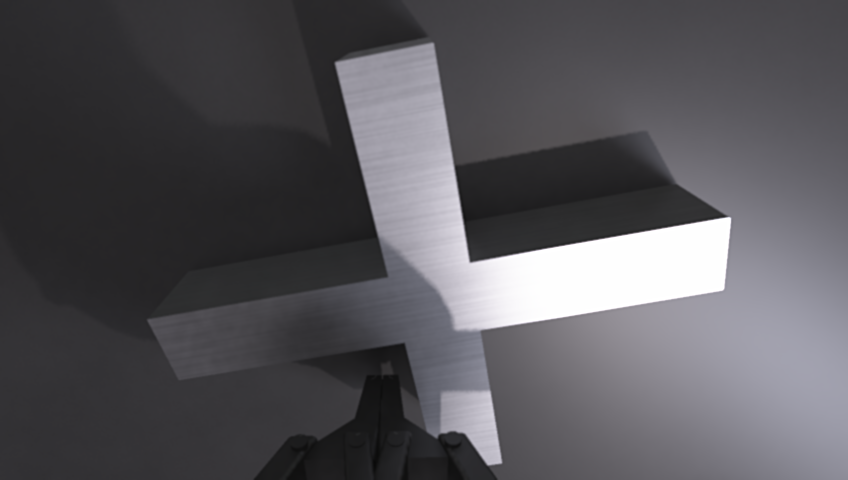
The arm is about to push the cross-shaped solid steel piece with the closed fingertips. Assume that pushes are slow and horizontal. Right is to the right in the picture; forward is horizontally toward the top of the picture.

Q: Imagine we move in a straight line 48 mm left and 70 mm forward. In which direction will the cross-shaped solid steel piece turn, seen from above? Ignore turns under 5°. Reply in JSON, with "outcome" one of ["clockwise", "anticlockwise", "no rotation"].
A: {"outcome": "clockwise"}

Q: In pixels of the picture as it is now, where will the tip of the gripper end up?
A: (193, 205)
